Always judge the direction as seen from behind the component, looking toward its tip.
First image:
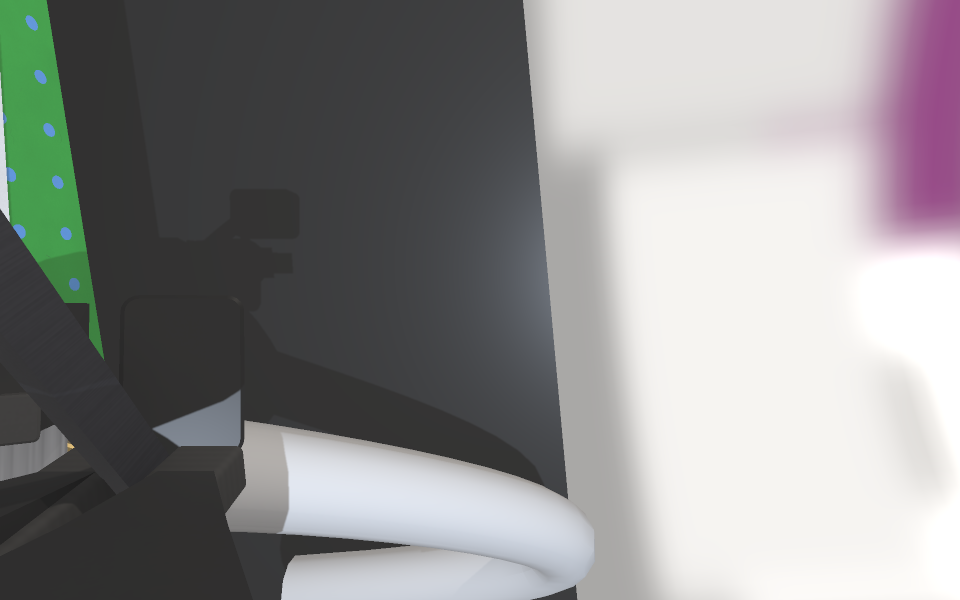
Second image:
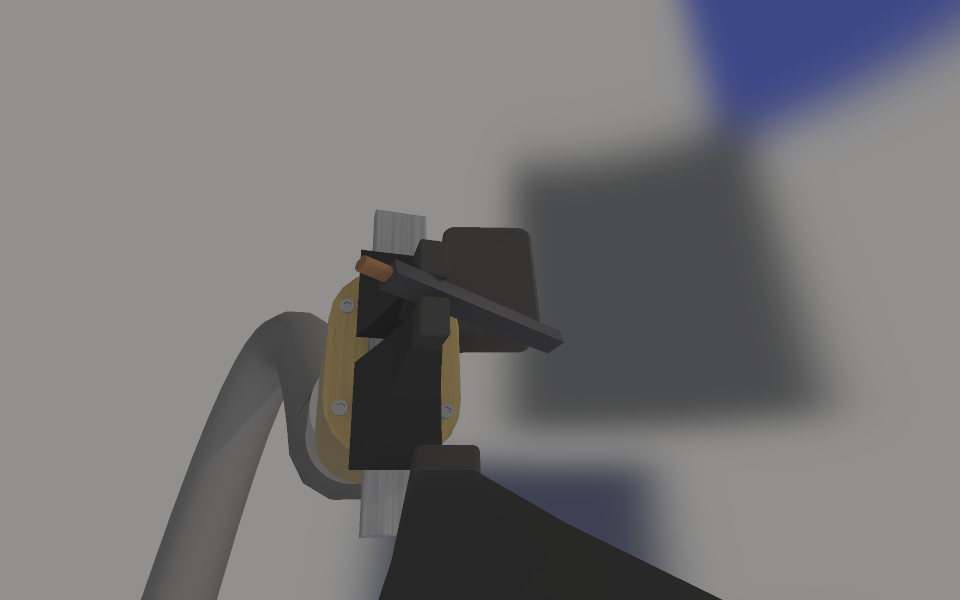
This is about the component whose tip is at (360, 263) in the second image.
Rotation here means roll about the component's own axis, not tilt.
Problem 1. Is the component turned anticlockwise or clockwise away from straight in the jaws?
Clockwise
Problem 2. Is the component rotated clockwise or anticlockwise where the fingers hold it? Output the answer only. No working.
Clockwise
